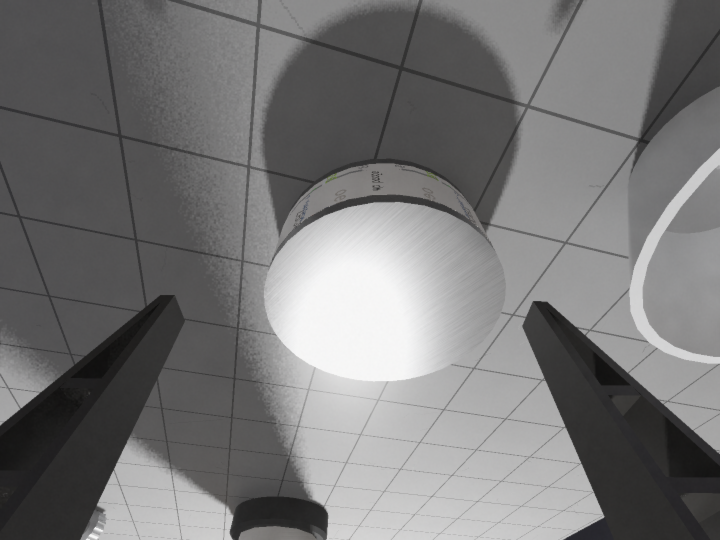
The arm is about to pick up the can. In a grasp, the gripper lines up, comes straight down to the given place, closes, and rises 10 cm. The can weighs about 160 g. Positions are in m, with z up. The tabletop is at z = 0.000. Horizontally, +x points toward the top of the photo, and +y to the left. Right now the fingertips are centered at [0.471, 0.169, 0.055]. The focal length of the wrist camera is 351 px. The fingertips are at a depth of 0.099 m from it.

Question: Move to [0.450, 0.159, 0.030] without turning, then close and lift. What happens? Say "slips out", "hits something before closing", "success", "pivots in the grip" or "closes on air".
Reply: success
